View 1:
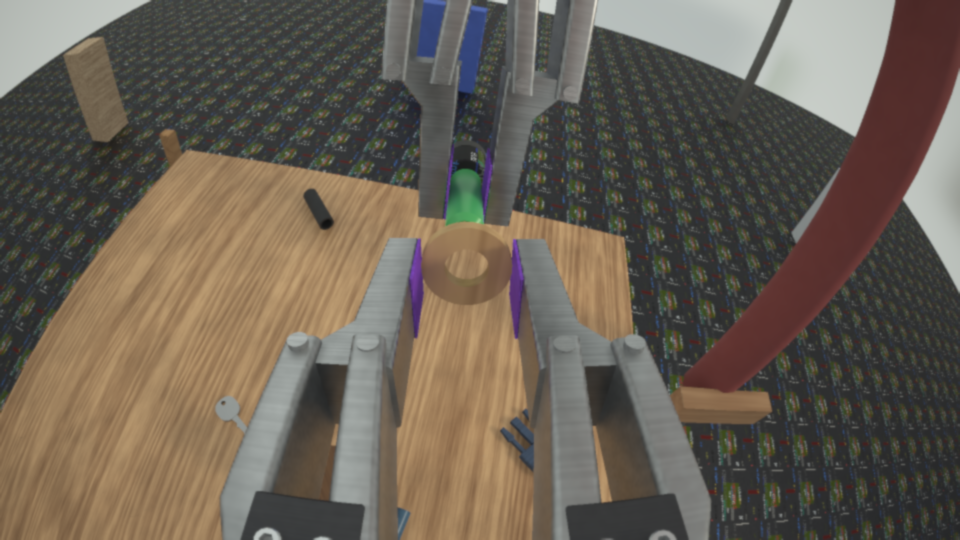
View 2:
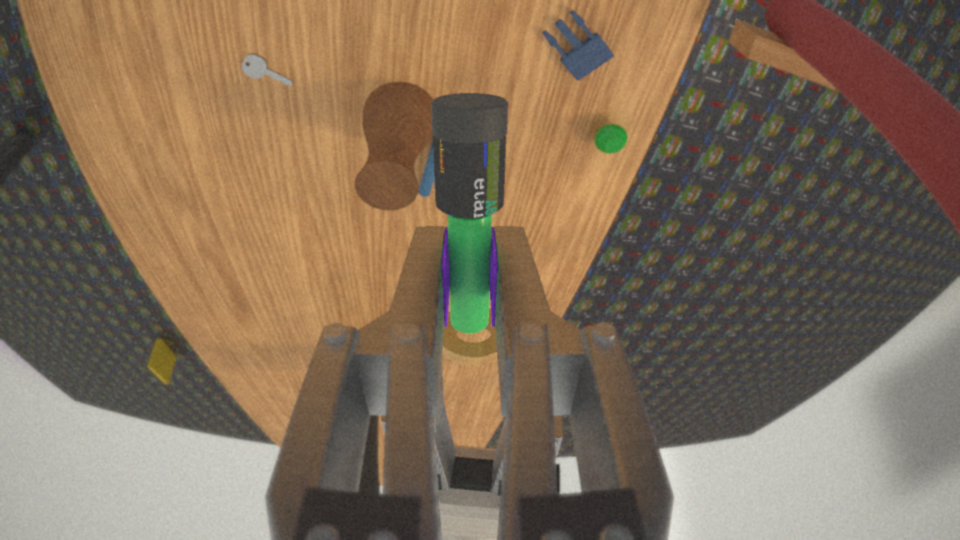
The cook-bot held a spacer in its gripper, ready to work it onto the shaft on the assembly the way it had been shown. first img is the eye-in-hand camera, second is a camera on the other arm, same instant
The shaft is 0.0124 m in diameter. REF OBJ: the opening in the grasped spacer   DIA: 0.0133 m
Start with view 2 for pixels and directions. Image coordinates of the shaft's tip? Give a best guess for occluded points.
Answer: (469, 325)

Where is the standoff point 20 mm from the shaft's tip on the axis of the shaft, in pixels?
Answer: (469, 366)

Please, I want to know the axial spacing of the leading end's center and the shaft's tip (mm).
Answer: 7.2 mm

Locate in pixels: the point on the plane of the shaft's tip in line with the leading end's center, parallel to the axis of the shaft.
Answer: (473, 313)

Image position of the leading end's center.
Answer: (473, 329)

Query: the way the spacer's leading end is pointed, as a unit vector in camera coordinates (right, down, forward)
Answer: [0.00, -0.83, -0.56]

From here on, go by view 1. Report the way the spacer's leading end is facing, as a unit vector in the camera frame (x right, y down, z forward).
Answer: [0.00, -0.53, 0.85]

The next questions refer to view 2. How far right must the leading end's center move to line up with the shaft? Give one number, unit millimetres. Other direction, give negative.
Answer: -1.4

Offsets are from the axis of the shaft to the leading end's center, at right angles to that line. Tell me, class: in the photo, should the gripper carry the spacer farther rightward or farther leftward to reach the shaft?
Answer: It should carry it farther leftward.

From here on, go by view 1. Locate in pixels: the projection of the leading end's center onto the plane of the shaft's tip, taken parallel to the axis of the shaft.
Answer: (466, 249)

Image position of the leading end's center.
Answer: (466, 261)

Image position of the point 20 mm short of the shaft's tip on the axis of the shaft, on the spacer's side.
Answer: (463, 267)

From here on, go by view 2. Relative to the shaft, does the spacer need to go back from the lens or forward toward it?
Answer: Forward toward the lens, 5.9 mm.

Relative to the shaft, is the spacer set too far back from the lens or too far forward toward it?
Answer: Too far back from the lens, 5.9 mm.

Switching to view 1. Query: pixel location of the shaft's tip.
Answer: (464, 232)

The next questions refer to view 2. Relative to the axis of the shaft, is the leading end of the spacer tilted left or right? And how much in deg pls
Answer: 0 deg
